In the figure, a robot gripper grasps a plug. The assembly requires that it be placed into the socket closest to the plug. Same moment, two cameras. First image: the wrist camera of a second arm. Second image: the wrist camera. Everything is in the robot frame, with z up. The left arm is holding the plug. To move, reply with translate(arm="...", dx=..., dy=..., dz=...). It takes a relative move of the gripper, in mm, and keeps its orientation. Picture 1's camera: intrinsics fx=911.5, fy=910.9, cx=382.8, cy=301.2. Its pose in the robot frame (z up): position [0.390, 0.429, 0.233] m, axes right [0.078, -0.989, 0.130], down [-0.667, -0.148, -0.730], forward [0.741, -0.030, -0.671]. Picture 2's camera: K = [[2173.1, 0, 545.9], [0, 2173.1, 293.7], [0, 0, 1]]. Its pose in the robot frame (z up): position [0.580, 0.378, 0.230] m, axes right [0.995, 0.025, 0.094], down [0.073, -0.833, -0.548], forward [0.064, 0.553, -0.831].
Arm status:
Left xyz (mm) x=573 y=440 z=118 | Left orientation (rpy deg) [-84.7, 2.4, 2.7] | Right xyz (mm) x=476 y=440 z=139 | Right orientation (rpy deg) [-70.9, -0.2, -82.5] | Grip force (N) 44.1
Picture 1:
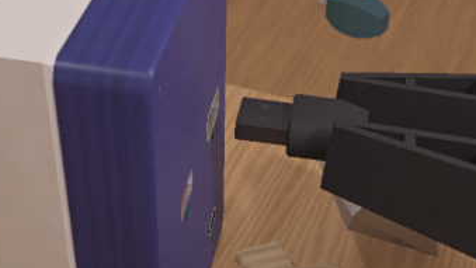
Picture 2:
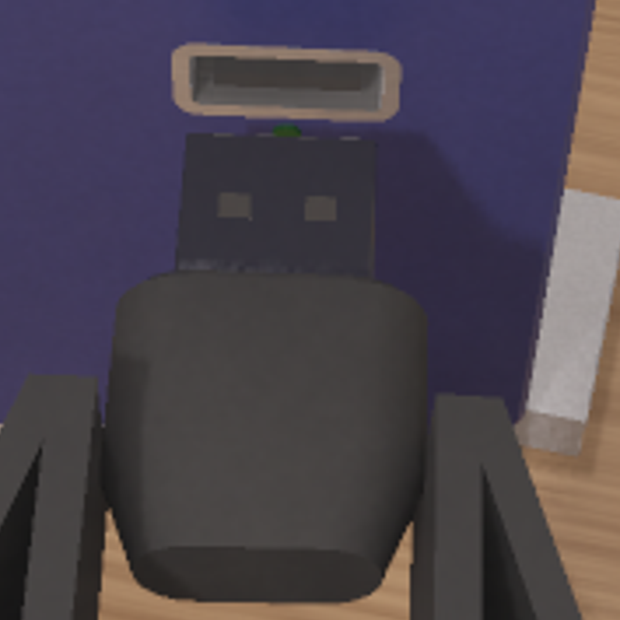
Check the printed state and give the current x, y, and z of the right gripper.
x=476 y=440 z=139
